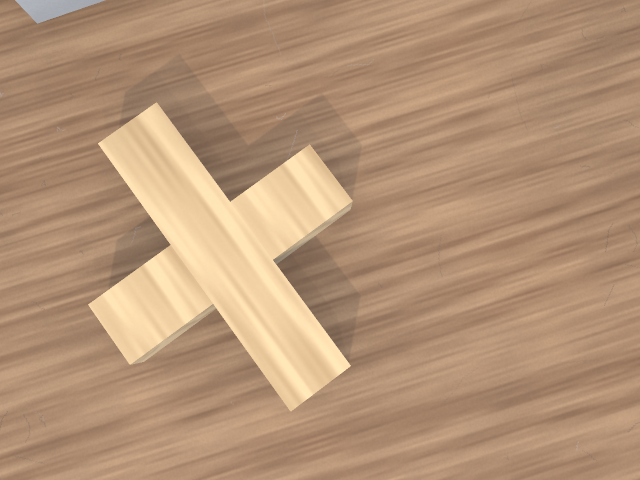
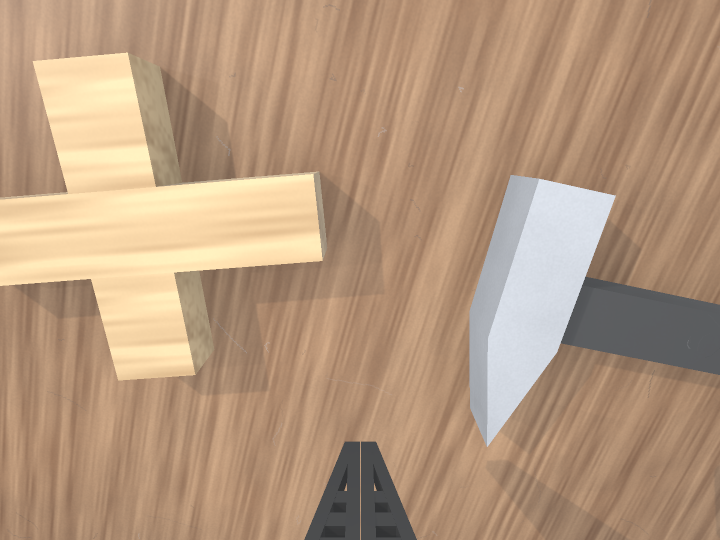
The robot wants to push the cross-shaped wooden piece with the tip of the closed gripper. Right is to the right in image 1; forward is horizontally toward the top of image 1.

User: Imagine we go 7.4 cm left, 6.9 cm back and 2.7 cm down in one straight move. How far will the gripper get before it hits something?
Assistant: All the way
